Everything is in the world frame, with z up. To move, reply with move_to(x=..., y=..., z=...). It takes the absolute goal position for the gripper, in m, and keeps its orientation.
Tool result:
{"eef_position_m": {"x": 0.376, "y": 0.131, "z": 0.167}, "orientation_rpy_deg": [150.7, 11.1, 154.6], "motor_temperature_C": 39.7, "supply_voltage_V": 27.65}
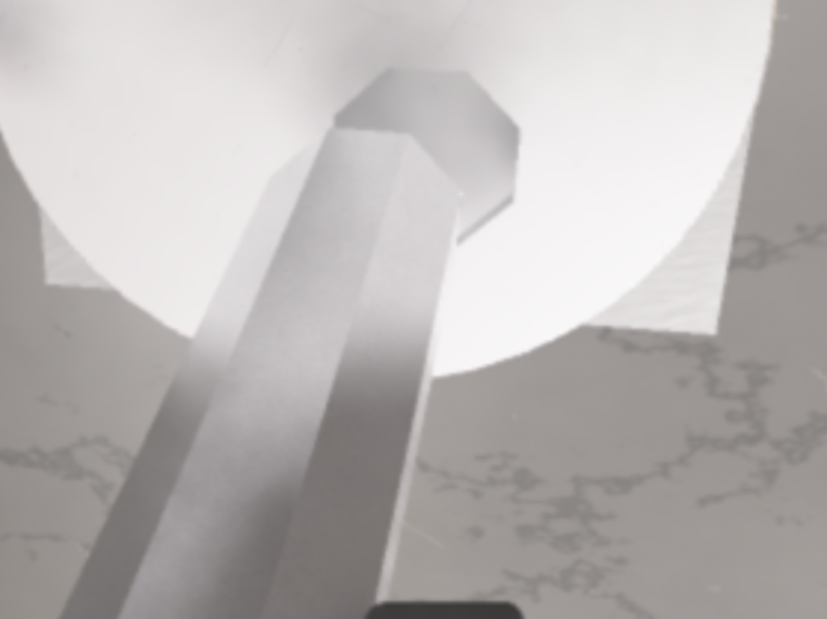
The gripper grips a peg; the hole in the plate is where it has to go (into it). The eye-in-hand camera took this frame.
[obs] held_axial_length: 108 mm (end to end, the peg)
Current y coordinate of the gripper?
0.131 m
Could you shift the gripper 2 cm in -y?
move_to(x=0.376, y=0.111, z=0.167)
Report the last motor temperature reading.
39.7 C
